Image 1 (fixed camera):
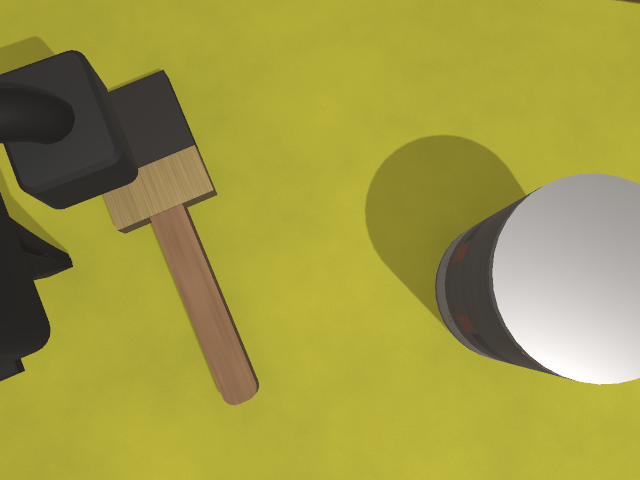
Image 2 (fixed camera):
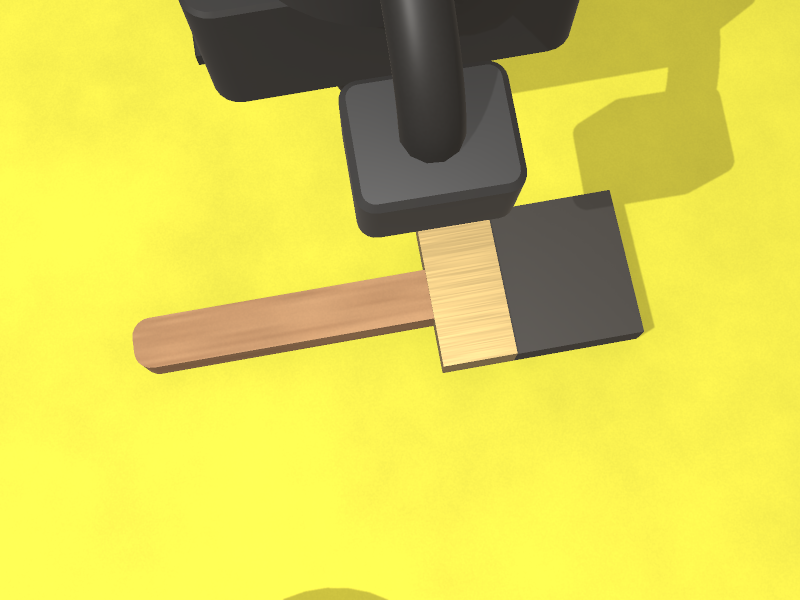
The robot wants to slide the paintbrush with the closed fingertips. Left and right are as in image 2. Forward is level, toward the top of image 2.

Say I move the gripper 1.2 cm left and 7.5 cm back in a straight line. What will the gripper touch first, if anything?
The paintbrush
